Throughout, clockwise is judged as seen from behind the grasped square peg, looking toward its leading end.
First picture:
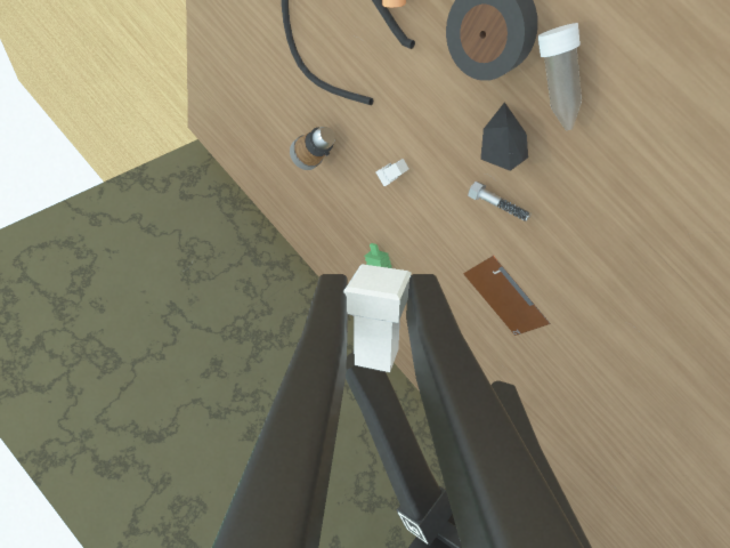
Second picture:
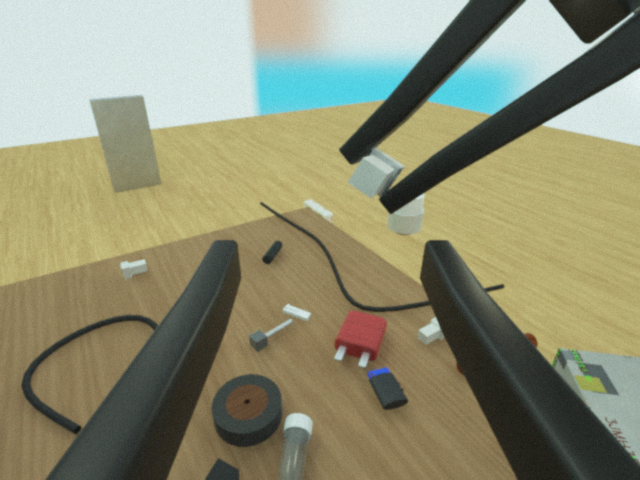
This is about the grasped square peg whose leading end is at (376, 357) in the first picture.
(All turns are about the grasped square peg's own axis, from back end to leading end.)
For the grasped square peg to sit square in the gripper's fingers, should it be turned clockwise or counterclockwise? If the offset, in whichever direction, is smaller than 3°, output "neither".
counterclockwise

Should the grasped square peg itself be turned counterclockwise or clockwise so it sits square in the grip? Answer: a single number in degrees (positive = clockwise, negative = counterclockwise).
-17.2
